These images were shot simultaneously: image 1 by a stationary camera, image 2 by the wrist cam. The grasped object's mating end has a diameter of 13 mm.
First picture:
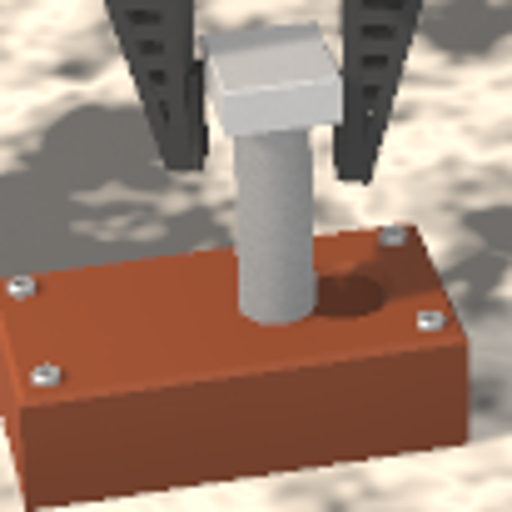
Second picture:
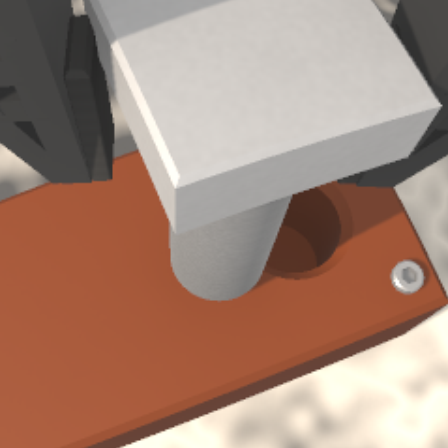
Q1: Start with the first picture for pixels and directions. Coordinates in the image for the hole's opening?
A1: (343, 290)

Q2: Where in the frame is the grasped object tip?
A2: (276, 302)

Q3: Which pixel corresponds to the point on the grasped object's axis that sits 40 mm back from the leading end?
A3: (271, 100)

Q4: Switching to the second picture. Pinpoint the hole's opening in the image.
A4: (292, 220)

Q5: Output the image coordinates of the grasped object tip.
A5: (217, 255)

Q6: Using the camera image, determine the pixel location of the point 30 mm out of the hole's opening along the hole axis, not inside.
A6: (340, 106)

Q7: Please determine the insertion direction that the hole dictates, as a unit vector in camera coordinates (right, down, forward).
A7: [0.00, 0.19, 0.98]

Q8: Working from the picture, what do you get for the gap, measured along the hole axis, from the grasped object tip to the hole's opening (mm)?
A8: 0.1 mm

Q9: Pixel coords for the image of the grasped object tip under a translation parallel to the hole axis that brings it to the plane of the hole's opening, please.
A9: (217, 256)

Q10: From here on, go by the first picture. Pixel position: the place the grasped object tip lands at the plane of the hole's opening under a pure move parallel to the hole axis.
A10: (277, 303)

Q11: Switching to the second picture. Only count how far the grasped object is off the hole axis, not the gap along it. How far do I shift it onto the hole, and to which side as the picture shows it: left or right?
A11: 8.5 mm to the right

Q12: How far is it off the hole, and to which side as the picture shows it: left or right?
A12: 8.5 mm to the left

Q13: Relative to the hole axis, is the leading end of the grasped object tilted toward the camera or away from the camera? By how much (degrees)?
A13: 0°

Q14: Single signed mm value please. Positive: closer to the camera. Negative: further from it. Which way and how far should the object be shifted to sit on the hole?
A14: -8.6

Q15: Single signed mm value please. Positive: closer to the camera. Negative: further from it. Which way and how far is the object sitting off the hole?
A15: 8.6
